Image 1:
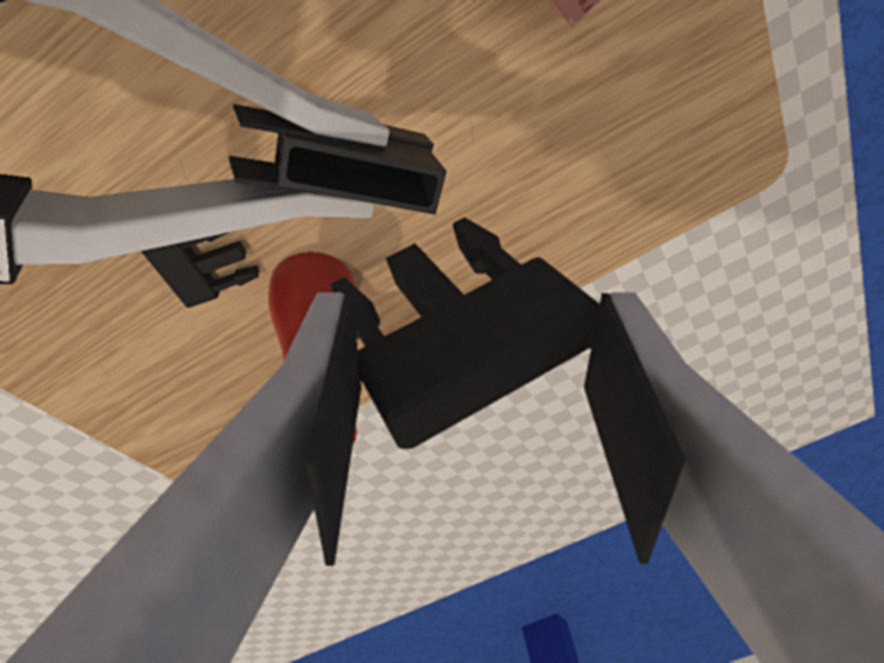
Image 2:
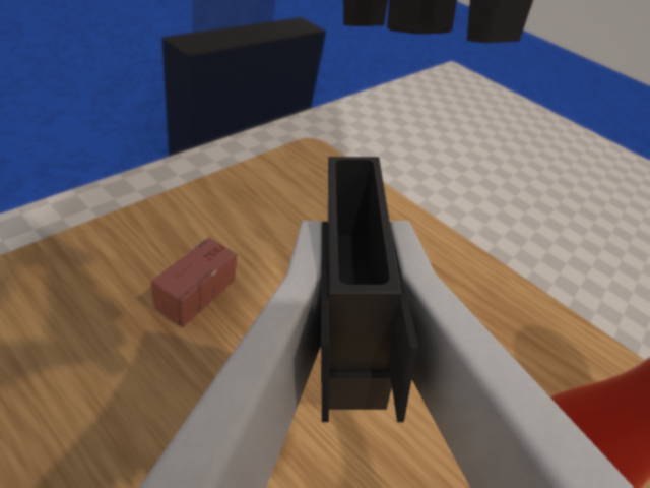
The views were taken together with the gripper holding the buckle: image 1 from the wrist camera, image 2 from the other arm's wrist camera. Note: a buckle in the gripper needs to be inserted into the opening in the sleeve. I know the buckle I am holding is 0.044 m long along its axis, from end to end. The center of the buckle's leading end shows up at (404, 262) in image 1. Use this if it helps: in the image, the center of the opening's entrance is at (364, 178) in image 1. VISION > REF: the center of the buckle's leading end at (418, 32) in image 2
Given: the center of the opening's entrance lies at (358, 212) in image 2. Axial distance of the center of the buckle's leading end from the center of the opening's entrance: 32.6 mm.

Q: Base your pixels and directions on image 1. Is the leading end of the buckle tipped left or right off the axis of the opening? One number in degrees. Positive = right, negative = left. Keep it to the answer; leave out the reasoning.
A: -11
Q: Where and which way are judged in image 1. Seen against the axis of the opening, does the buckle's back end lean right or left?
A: Right
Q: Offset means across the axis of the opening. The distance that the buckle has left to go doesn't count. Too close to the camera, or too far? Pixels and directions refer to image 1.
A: Too far.
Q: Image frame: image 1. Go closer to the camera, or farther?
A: Closer.
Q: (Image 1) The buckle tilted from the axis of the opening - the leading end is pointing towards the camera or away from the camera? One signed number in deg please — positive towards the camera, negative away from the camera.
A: 8
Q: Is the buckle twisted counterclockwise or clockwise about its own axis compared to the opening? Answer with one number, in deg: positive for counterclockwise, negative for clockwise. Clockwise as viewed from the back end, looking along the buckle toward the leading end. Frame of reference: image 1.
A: 32
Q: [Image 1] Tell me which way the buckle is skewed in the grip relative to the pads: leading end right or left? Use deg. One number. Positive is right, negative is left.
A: -25
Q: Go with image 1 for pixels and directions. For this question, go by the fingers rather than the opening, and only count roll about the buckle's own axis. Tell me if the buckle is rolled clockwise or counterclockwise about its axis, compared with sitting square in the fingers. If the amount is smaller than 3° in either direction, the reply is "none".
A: Counterclockwise
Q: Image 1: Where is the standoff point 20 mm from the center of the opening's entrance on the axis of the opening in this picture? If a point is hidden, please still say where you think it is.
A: (372, 202)
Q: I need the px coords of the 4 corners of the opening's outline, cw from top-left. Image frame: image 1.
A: (289, 145), (439, 176), (431, 208), (285, 180)
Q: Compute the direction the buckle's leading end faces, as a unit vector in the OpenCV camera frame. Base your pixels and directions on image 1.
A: [-0.43, -0.53, 0.74]
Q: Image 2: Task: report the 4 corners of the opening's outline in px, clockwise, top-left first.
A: (335, 159), (372, 159), (390, 284), (339, 284)
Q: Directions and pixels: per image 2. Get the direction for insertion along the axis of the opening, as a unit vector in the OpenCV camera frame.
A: [0.00, 0.71, 0.70]
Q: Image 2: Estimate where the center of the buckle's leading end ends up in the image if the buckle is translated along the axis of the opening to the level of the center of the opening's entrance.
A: (395, 190)
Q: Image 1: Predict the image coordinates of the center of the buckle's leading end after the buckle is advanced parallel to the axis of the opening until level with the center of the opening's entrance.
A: (385, 215)
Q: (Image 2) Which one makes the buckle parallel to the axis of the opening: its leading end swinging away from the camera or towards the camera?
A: Away
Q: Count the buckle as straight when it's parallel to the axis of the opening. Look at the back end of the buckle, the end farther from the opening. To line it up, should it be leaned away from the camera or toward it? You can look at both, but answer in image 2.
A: Toward it
